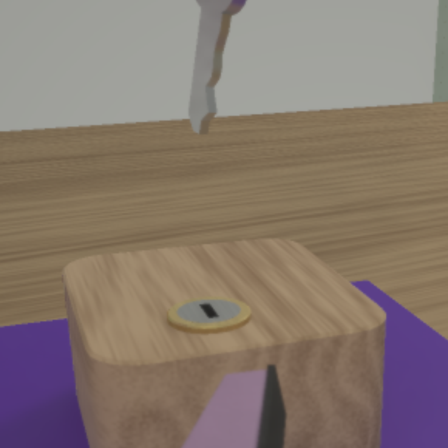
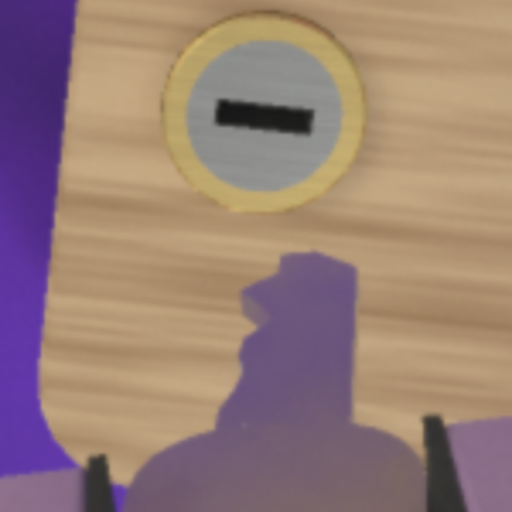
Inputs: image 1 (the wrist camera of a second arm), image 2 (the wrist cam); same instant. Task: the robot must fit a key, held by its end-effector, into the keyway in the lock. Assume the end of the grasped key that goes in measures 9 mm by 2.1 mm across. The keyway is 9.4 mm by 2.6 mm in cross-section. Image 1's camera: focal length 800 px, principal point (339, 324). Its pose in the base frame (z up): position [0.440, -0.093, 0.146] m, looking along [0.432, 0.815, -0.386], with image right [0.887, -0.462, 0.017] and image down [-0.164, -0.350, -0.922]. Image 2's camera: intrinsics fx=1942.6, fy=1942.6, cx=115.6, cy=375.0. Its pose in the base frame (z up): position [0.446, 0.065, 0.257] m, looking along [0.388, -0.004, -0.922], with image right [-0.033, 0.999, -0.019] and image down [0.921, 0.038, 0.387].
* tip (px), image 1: (200, 132)
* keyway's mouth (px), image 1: (209, 310)
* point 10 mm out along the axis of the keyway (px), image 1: (207, 270)
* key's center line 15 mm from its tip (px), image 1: (209, 61)
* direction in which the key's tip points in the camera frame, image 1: [-0.20, 0.90, 0.40]
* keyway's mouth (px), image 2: (264, 117)
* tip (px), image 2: (300, 265)
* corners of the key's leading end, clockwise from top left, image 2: (281, 253), (316, 251), (319, 276), (284, 278)
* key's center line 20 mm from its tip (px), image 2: (286, 403)
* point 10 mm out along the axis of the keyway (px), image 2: (269, 146)
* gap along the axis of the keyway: 42 mm
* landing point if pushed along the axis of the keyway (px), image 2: (270, 119)
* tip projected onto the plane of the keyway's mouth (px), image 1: (209, 309)
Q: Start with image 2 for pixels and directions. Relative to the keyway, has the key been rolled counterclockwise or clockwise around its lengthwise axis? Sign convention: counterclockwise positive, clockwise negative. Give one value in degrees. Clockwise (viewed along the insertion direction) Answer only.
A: 14
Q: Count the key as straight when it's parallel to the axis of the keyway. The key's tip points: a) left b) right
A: b
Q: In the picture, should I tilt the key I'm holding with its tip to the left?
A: Yes
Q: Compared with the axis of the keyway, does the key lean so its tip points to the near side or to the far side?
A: near side
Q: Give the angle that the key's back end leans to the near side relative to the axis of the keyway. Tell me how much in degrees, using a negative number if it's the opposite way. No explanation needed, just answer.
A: -7
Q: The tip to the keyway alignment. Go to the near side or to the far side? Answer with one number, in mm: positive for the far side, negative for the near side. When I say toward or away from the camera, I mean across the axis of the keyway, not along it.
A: 0
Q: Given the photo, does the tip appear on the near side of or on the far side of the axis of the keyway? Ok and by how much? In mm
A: 0 mm
